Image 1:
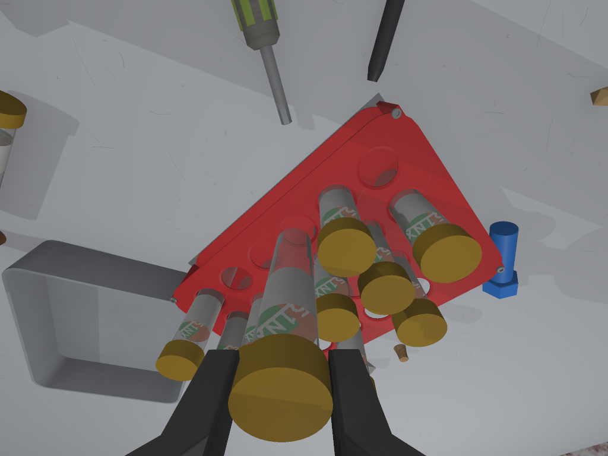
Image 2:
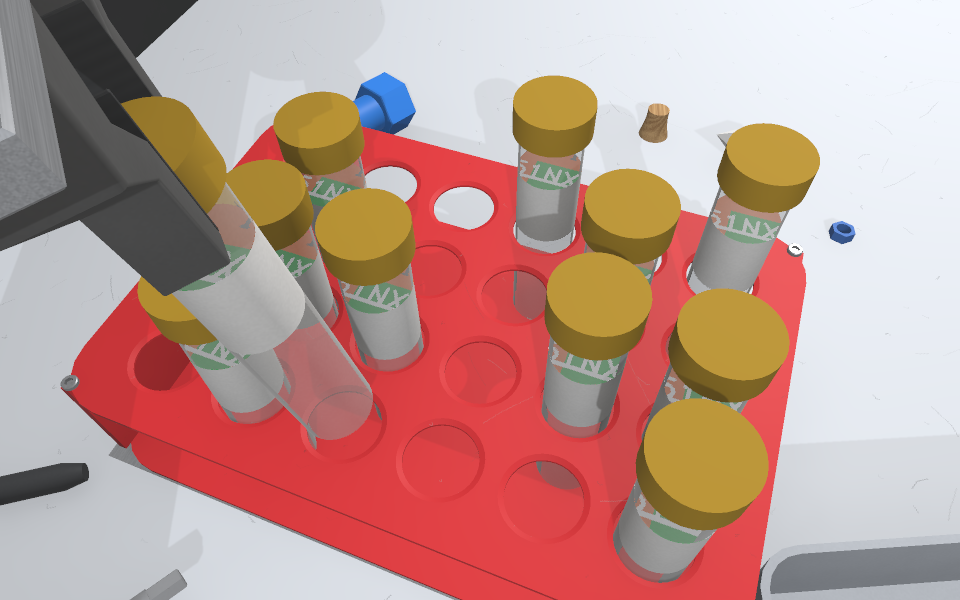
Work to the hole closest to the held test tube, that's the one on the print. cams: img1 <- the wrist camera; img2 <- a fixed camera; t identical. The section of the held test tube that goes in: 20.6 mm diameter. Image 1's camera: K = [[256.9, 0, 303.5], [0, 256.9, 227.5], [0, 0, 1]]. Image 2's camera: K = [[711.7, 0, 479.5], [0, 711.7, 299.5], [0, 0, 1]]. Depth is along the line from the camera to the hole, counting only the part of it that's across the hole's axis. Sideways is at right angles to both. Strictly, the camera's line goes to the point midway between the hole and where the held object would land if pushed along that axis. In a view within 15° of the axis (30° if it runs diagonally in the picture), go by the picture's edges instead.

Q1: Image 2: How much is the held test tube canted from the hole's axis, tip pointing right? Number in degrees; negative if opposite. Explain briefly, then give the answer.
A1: Tip at (338, 406)
50 mm back along its center line: (259, 312)
If it were straight, that would be at (297, 301)
The difference has a component of 39.5 px left
At about 4.7 px/mm, that's 39.5 / 4.7 = 8.4 mm
Its tail end leans asin(8.4 / 50) = 10° that way, so its tip points right
So: 10
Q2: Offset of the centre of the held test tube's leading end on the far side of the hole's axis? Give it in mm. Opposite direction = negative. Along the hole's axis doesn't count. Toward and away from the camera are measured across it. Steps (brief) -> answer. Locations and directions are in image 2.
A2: Image 2: tip at (338, 406), hole at (343, 423)
Image 1: tip at (293, 243), hole at (298, 231)
Let g be the gap along the axis, d the offset away from image 2's camera, and s the offset to the right in image 2
s ≈ 0.2 mm
In image 2 it looks 5.0 mm out along the axis: 0.47 g + 0.88 d = 5.0
In image 1 it looks -2.1 mm across the axis (right is positive): 1.0 d + 0.06 s = -2.1
Solving: g = 14.6 mm, d = -2.1 mm
So: -2.1
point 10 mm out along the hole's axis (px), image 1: (297, 239)
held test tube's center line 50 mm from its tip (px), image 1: (290, 289)
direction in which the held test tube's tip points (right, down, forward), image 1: [-0.01, -0.33, 0.94]
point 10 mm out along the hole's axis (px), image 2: (337, 407)
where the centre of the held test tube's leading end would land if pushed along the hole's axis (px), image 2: (347, 428)
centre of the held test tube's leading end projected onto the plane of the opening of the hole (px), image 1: (295, 231)
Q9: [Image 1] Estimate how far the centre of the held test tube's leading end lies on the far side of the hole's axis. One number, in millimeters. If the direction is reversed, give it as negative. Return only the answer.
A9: 0.4
